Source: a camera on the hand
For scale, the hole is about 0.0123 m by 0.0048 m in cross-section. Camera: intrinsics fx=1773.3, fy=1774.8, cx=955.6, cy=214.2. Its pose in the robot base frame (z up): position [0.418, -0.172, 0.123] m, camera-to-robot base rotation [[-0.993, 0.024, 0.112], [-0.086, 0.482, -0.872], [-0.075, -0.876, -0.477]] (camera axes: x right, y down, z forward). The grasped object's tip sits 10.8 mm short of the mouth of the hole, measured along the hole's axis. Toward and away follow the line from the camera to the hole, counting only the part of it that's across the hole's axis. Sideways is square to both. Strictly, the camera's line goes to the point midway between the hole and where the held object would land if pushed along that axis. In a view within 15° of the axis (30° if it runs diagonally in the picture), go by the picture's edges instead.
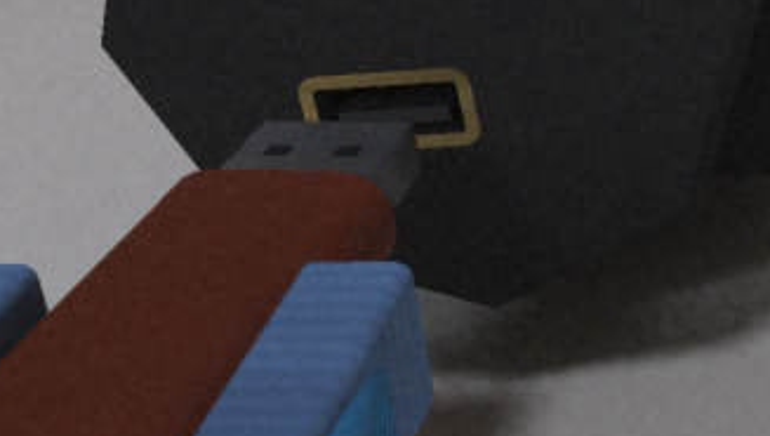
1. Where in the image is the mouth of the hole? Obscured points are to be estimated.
[389, 111]

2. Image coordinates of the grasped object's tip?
[343, 146]

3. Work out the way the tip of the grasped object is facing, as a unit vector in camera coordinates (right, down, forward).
[0.04, -0.45, 0.89]

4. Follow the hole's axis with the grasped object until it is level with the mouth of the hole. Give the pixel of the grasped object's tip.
[383, 89]

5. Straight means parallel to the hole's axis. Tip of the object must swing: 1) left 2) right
1

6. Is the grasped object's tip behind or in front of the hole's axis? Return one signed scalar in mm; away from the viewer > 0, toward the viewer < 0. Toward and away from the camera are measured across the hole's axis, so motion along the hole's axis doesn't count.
-1.4

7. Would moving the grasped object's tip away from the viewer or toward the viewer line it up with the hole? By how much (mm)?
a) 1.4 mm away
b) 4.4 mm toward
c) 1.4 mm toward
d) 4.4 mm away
a

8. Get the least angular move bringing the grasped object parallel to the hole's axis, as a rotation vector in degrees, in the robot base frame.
[-2, 0, 2]

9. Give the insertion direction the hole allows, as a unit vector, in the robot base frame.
[0.08, -1.00, 0.00]

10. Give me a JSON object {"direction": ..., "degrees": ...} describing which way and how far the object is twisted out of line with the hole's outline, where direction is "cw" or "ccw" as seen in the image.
{"direction": "cw", "degrees": 4}

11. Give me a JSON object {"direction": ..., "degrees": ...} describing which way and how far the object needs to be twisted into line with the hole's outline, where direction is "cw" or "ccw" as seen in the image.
{"direction": "ccw", "degrees": 4}
